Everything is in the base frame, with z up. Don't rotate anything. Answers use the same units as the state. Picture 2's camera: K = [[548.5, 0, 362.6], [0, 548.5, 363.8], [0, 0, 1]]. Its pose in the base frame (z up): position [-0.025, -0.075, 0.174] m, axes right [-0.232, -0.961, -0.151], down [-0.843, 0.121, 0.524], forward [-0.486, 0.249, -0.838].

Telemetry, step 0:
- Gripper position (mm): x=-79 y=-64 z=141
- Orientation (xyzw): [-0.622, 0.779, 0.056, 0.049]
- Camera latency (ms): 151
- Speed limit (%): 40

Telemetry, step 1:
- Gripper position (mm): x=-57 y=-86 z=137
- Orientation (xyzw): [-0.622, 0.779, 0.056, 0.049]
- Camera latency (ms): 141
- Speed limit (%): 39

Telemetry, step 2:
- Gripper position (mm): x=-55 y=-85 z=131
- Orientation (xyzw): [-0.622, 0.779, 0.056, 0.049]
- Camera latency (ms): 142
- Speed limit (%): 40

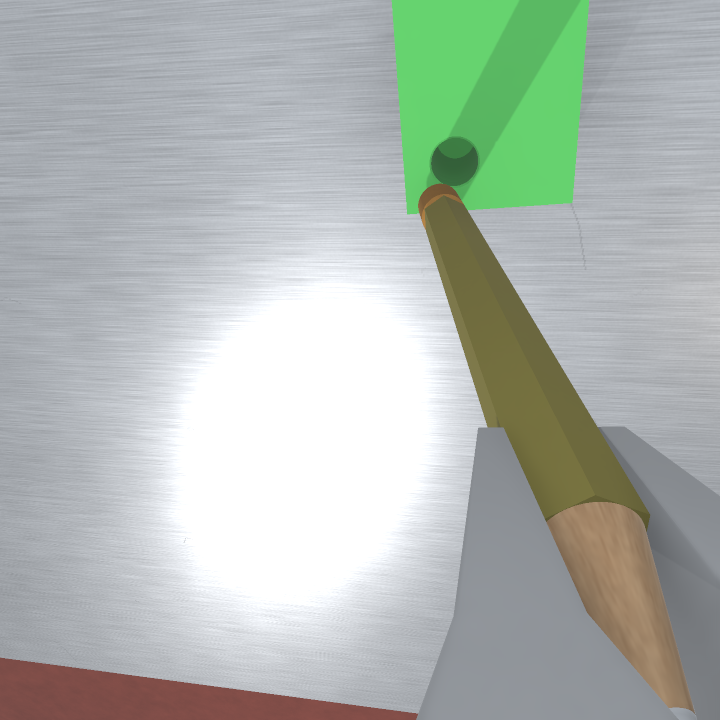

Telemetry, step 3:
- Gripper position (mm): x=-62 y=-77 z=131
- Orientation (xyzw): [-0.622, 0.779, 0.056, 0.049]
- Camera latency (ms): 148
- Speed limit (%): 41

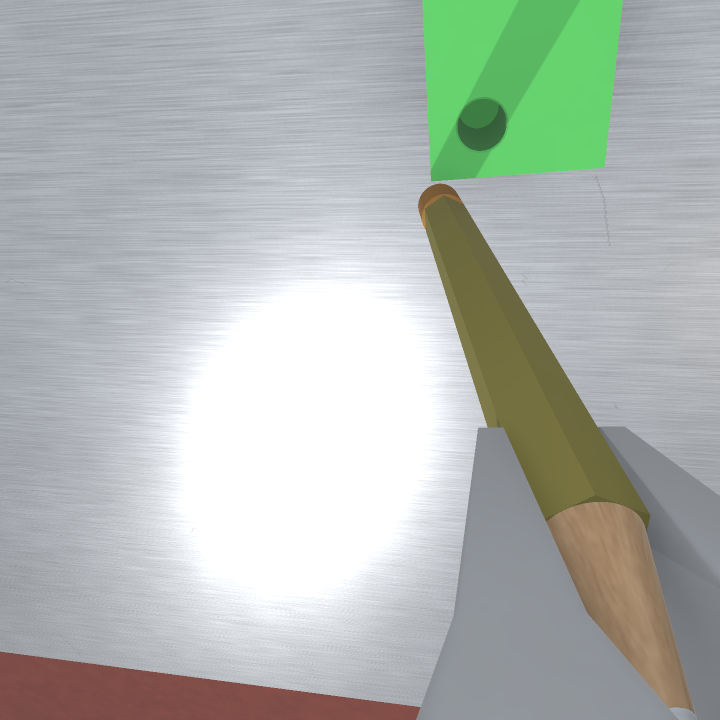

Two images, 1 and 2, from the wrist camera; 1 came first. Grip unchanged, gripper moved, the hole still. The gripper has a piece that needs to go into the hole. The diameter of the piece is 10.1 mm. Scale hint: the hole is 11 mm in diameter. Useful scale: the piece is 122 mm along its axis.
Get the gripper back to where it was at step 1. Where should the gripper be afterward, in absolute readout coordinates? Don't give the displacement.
x=-57 y=-86 z=137
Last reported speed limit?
41%
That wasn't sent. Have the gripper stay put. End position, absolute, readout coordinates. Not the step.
x=-62 y=-77 z=131
